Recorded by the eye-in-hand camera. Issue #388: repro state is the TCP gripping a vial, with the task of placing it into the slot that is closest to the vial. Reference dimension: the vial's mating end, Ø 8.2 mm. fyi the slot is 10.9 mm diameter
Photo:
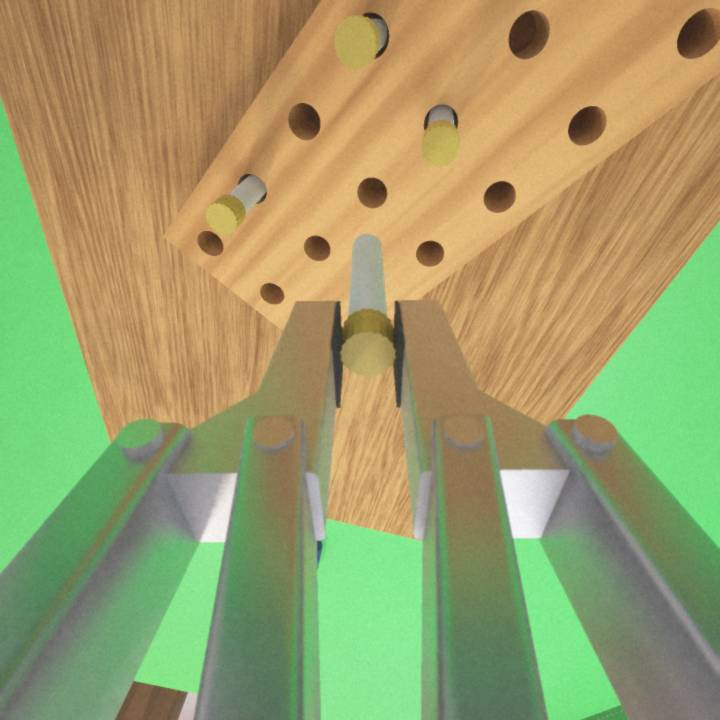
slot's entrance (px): (372, 193)
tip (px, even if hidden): (367, 246)
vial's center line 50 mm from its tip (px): (368, 350)
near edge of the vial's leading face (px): (371, 234)
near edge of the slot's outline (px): (377, 178)
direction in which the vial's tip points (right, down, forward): [-0.01, -0.60, 0.80]
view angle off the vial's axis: 22°
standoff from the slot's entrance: 42.8 mm
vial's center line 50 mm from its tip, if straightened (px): (331, 360)
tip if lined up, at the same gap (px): (352, 244)
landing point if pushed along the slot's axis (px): (383, 194)

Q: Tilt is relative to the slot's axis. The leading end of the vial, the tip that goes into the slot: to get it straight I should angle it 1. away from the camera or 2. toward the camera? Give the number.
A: 2

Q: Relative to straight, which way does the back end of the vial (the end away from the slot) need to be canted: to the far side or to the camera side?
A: Far side

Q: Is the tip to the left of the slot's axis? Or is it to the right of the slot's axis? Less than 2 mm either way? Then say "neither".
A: right

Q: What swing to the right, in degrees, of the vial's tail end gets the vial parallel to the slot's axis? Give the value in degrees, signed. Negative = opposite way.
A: -7

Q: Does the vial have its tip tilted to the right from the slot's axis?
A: no
